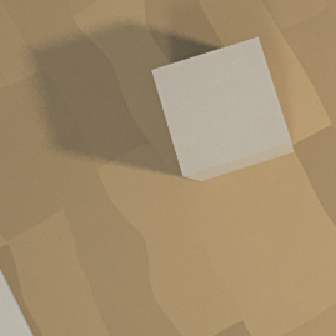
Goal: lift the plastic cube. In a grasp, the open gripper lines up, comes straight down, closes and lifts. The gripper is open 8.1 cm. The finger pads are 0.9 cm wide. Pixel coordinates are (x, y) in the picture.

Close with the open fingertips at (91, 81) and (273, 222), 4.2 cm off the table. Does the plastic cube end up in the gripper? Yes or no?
No
